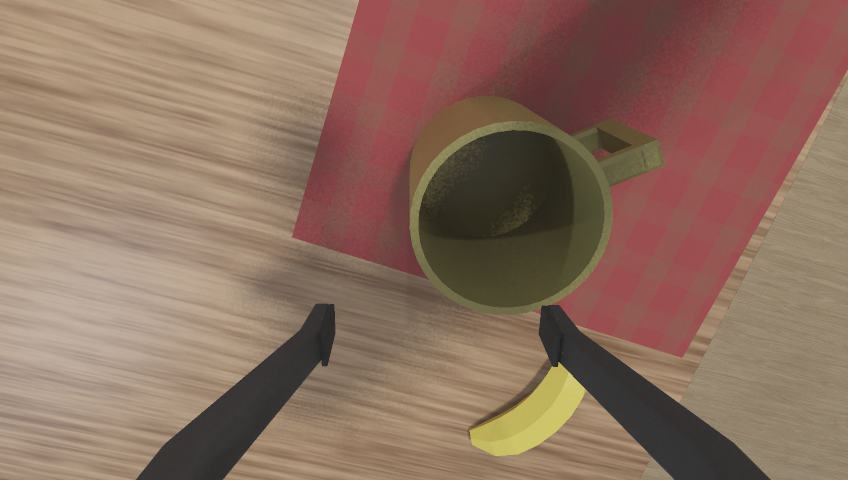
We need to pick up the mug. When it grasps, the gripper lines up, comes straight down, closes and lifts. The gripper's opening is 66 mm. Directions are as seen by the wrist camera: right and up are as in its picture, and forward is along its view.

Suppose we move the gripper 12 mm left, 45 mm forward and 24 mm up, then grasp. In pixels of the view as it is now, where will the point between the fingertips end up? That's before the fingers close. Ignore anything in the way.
(404, 243)

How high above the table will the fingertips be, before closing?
98 mm

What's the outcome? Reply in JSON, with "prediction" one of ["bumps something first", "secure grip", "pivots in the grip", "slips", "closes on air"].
{"prediction": "closes on air"}

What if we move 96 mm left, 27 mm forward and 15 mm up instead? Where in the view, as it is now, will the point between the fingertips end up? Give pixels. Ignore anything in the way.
(177, 268)

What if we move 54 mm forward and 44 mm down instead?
(435, 406)

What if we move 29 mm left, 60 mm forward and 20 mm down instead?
(367, 345)

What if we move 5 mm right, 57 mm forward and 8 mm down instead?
(446, 319)
